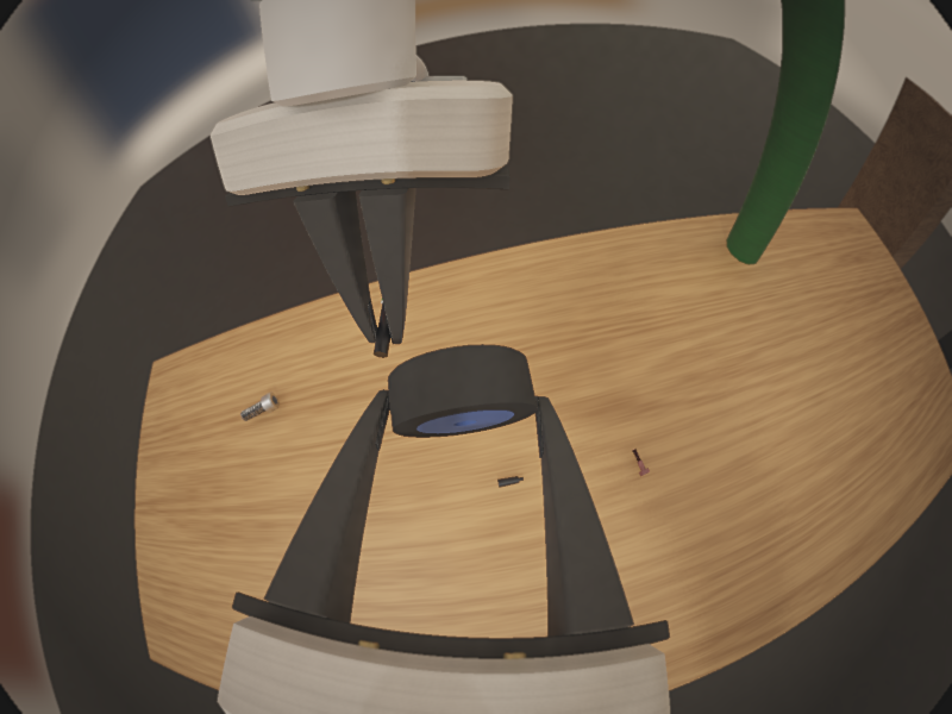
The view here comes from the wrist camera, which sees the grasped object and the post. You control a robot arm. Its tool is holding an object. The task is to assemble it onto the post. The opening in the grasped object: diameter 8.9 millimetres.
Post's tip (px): (380, 354)
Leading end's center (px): (457, 372)
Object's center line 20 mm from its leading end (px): (465, 421)
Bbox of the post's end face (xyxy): [373, 351, 387, 357]
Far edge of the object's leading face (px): (448, 392)
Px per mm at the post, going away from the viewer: 0.8
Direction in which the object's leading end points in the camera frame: [-0.16, -0.92, 0.35]
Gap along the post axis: 21.0 mm
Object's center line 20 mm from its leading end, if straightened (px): (454, 421)
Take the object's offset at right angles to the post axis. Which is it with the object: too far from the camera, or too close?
Too close to the camera, 41.9 mm.
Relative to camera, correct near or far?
Far
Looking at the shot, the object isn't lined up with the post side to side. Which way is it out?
Right
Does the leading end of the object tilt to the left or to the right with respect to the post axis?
Left
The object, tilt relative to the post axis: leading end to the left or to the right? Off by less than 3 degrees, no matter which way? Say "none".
Left
